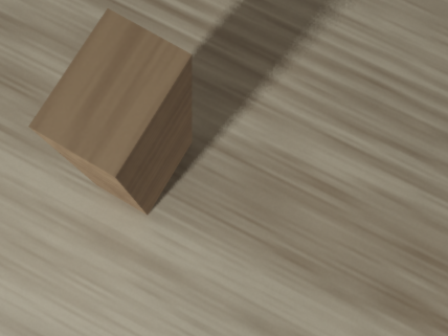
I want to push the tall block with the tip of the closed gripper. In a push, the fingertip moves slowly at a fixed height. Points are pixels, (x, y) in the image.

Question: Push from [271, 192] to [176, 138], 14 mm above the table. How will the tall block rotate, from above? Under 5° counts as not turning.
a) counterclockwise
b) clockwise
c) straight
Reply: a
